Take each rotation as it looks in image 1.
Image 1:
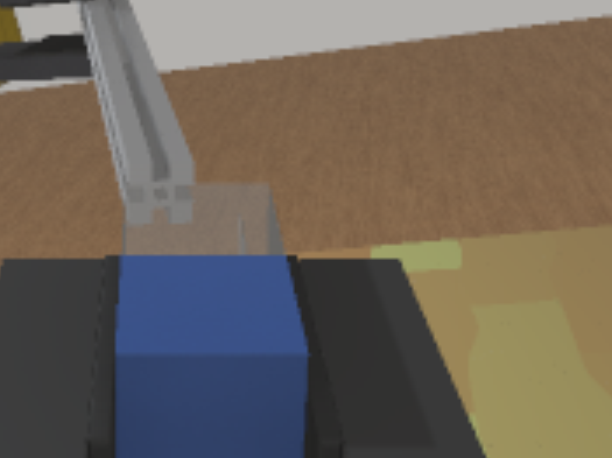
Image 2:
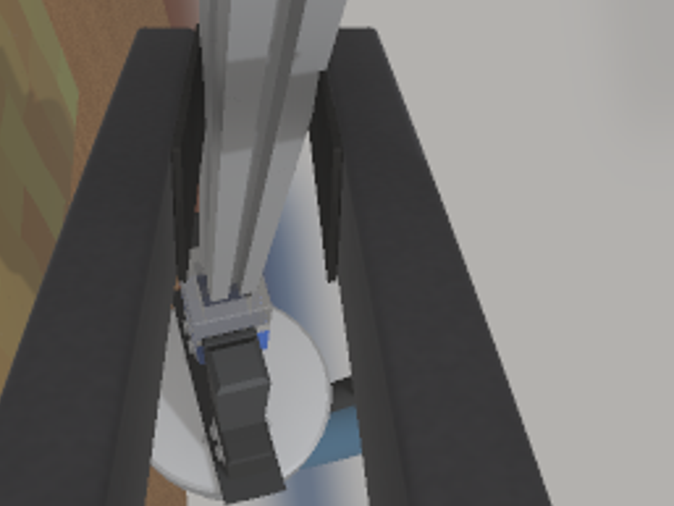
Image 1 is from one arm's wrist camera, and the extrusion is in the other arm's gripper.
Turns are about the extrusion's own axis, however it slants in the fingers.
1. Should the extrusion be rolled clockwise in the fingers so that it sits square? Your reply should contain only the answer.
no
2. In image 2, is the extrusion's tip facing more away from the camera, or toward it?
away
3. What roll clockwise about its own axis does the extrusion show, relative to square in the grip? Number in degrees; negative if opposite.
15
